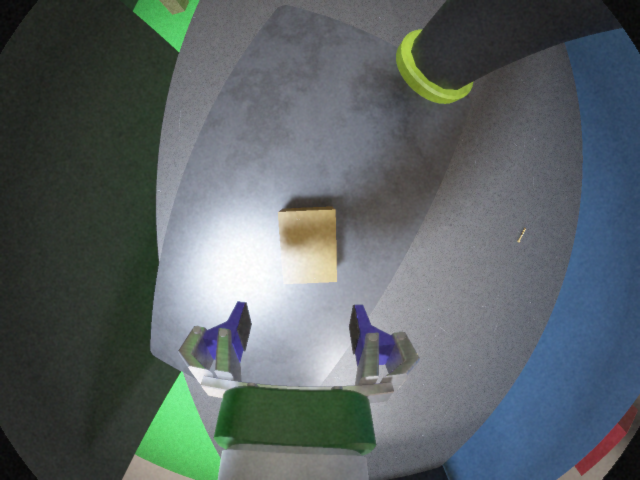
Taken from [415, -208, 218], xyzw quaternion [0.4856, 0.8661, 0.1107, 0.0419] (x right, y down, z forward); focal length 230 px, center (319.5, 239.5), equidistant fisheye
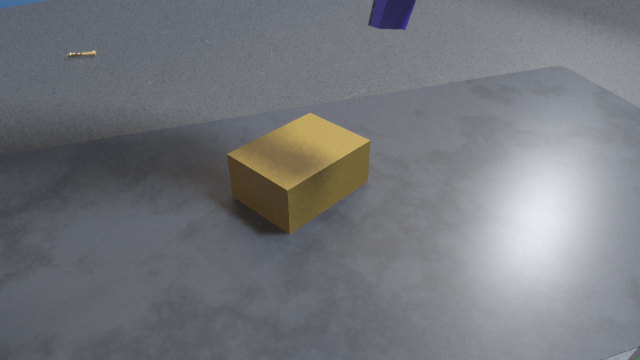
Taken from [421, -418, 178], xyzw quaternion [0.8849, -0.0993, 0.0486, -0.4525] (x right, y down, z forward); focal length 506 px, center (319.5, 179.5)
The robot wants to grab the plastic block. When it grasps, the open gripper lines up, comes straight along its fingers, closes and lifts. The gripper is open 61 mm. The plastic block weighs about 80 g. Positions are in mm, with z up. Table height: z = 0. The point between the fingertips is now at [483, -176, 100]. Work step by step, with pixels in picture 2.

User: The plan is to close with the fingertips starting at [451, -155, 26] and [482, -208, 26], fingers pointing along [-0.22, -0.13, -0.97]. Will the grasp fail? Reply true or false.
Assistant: Open fingertips: [273, 128] and [345, 171]
Their height above the table: 26 mm
Way in: clear.
The fingers overlap it by 6 mm from their tips.
Width at the pads: 48 mm
Once gripped, the pads press on it head-on.
Weight: about 80 g
Center of mass: [300, 168]
The pads can hold that.
Answer: false
